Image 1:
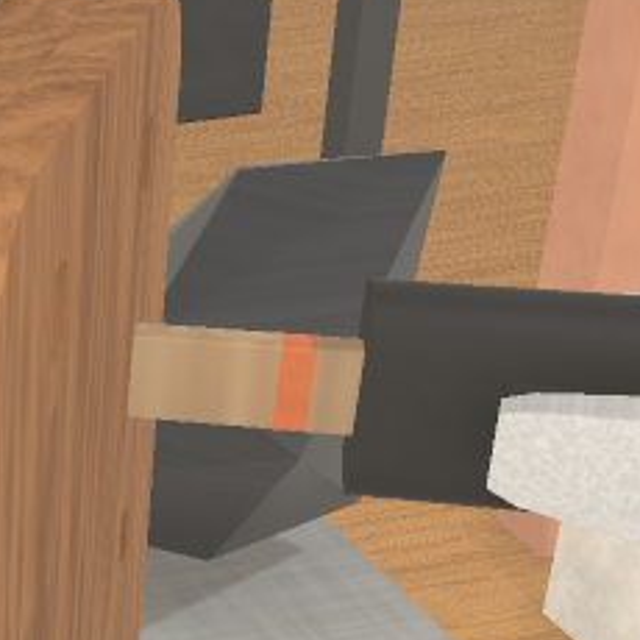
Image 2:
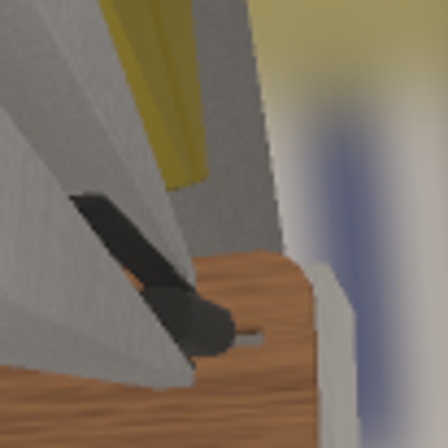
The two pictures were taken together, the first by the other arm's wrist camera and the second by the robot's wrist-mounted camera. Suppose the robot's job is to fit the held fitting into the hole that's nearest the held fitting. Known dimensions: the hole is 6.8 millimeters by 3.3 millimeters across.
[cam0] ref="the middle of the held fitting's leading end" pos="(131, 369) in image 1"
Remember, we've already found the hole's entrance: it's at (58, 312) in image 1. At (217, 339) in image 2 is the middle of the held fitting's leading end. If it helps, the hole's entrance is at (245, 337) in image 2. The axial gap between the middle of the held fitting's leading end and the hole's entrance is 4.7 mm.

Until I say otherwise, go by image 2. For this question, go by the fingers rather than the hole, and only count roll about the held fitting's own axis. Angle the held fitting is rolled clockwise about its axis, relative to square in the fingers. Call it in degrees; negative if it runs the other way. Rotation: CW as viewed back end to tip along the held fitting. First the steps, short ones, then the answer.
Across its tip, its midline runs from (217, 332) to (217, 346)
Square in the fingers, that would run from (217, 332) to (217, 346)
So it's rolled about 0°
Answer: 0
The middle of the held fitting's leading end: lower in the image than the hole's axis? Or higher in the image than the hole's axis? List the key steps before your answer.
Tip at (217, 339), hole at (245, 337)
Gap along the axis ≈ 4.7 mm
Pushed straight in, it lands at (223, 345)
Its miss has a component of 7.0 px toward the bottom of the picture
Scale that way ≈ 5.31 px/mm
Offset = 7.0 / 5.31 = 1.3 mm
Answer: Lower
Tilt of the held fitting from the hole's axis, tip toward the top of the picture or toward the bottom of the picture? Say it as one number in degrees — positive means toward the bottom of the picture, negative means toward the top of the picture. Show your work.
Tip at (217, 339)
30 mm back along its center line: (163, 321)
If it were straight, that would be at (166, 295)
The difference has a component of 25.4 px toward the bottom of the picture
At about 6.28 px/mm, that's 25.4 / 6.28 = 4.0 mm
Its back end leans asin(4.0 / 30) = 8° that way, so its tip points toward the top of the picture
Answer: -8
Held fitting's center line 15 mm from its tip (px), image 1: (372, 388)
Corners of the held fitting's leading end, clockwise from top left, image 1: (136, 320), (129, 402), (126, 418), (134, 335)
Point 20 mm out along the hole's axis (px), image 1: (384, 348)
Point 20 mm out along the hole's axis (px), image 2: (217, 309)
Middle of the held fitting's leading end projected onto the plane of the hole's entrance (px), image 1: (60, 361)
